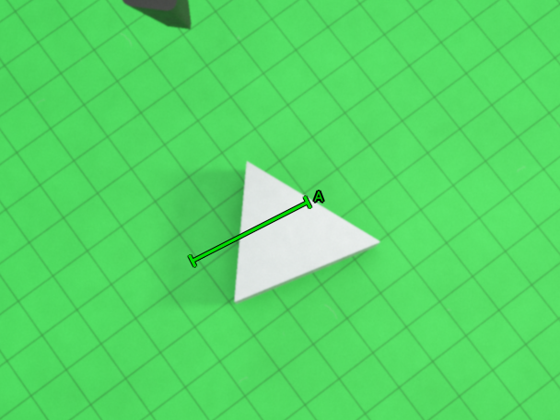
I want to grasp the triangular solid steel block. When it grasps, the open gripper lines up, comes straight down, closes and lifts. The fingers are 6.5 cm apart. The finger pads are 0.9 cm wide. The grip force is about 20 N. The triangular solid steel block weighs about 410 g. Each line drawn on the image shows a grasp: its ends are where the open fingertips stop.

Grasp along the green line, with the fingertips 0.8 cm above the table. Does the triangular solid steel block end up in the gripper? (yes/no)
no
